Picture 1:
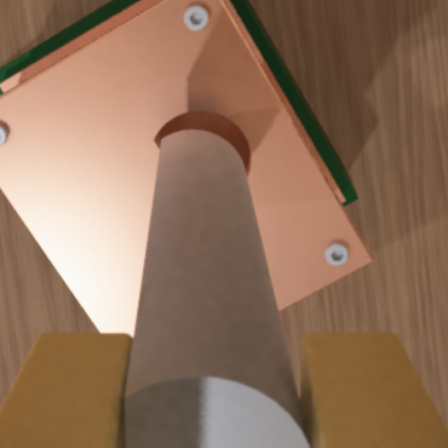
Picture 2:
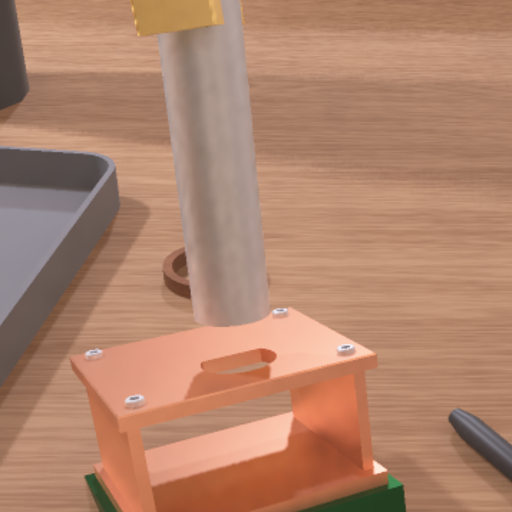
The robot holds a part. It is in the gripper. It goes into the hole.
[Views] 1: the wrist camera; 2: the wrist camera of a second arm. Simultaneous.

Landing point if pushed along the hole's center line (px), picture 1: (193, 160)
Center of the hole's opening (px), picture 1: (200, 159)
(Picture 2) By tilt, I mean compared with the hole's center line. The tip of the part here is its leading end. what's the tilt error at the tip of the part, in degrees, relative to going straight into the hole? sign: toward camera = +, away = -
-2°
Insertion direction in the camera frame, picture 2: [0.10, 0.91, 0.40]
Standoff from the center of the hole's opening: 11.2 mm
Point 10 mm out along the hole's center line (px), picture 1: (200, 178)
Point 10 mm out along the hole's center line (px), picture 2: (232, 321)
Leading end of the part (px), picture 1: (192, 181)
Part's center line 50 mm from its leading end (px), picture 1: (194, 328)
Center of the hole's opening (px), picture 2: (238, 360)
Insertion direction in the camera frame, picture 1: [-0.02, -0.23, 0.97]
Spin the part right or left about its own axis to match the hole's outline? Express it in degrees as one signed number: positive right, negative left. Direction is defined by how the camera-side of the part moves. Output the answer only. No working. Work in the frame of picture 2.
30
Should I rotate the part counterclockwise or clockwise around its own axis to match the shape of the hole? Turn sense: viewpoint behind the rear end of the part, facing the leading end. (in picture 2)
Counterclockwise
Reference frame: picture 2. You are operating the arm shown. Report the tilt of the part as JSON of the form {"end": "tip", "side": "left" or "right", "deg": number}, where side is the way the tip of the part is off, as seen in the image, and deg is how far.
{"end": "tip", "side": "left", "deg": 2}
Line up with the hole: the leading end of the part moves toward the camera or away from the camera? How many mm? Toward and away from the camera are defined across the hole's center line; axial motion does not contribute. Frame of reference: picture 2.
Toward, 1.2 mm
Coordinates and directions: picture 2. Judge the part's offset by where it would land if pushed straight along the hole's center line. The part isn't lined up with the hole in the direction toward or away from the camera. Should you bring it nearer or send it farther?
Nearer
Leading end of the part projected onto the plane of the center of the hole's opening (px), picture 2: (239, 358)
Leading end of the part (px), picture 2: (232, 314)
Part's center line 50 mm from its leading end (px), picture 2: (207, 96)
